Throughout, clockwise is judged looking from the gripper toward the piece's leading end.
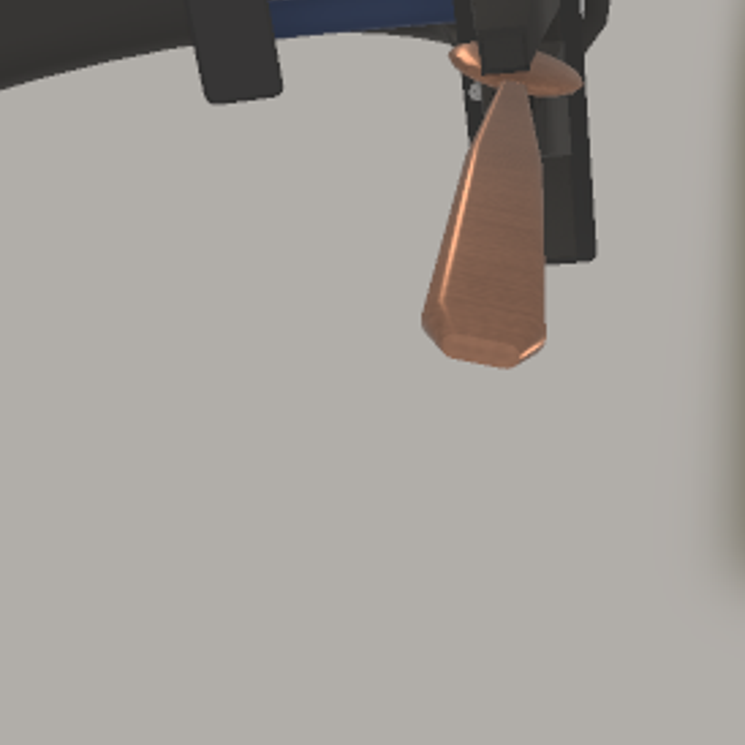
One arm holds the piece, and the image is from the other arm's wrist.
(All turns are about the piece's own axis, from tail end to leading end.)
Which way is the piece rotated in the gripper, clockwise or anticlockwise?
Anticlockwise
